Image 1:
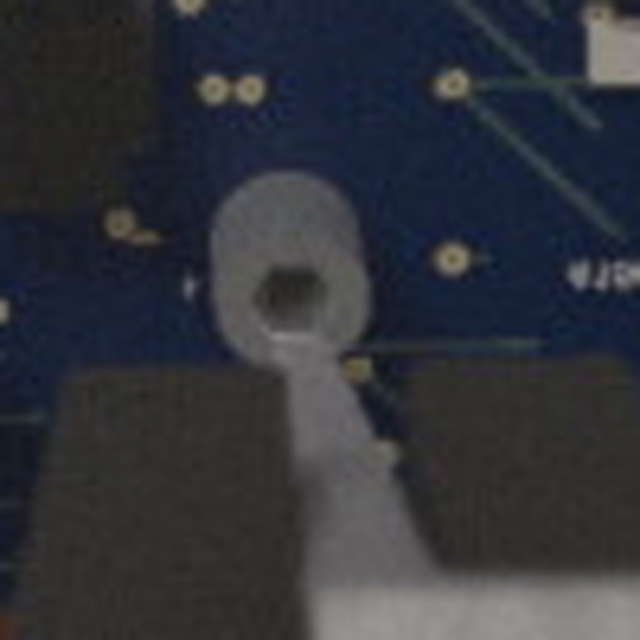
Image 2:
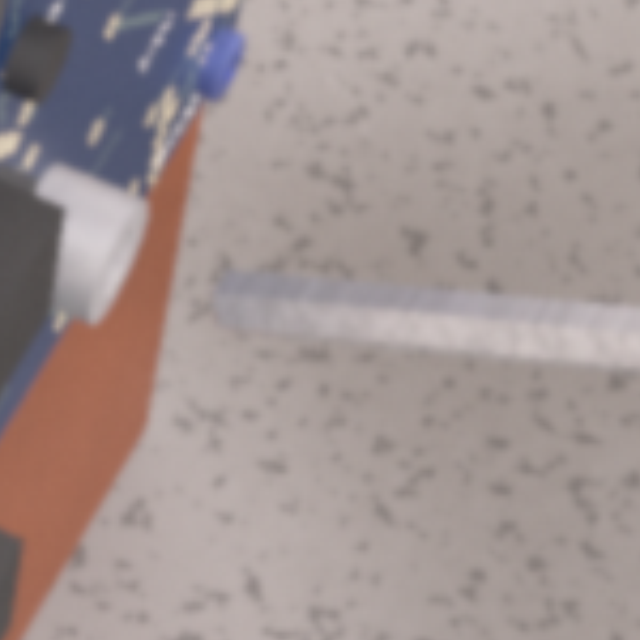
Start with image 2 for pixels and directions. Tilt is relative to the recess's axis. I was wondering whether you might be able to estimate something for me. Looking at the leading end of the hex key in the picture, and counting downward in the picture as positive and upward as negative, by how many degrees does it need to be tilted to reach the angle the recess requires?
-14.9°
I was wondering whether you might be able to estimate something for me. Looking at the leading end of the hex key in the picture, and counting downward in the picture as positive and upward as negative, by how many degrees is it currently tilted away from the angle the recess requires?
+14.9°
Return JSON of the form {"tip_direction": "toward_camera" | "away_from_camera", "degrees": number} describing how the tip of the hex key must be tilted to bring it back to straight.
{"tip_direction": "toward_camera", "degrees": 25.5}
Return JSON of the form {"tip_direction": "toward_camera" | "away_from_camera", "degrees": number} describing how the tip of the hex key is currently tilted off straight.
{"tip_direction": "away_from_camera", "degrees": 25.5}
